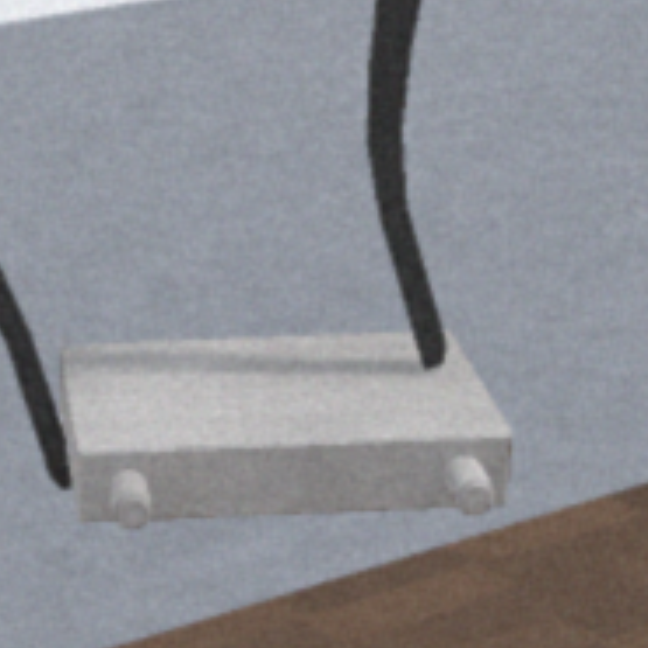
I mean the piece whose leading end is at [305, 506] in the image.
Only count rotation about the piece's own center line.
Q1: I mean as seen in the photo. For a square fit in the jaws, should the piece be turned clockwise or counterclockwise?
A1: counterclockwise
